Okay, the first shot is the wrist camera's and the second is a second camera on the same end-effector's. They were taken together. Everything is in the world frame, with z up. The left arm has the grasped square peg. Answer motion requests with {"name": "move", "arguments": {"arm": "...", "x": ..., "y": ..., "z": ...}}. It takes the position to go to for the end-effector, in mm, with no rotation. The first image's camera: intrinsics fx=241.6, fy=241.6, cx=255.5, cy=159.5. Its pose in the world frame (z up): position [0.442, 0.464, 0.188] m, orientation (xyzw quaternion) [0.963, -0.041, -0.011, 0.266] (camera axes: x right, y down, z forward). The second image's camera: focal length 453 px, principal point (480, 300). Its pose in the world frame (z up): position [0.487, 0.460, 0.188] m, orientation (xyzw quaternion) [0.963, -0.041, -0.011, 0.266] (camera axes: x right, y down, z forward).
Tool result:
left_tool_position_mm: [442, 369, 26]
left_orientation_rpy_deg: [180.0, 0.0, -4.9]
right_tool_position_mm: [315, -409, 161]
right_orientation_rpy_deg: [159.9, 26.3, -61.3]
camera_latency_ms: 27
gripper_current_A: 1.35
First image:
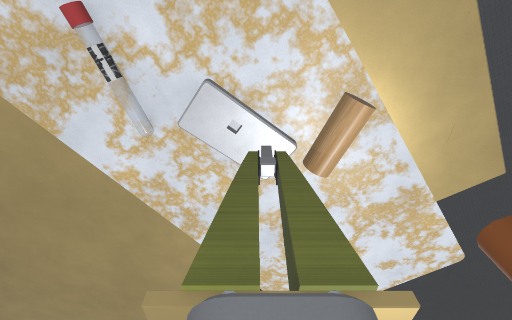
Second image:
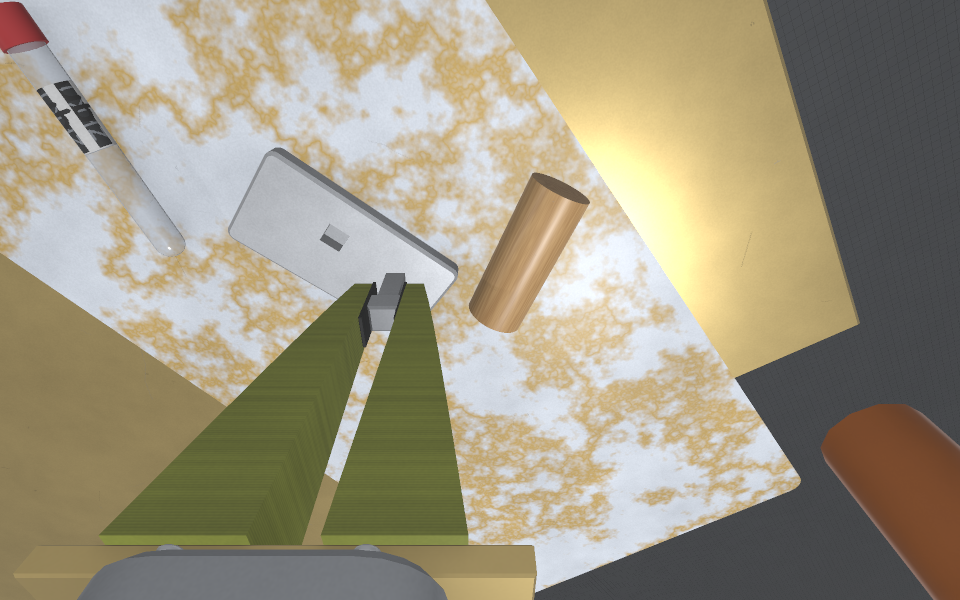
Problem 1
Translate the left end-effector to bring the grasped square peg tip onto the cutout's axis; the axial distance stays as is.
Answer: {"name": "move", "arguments": {"arm": "left", "x": 418, "y": 389, "z": 26}}
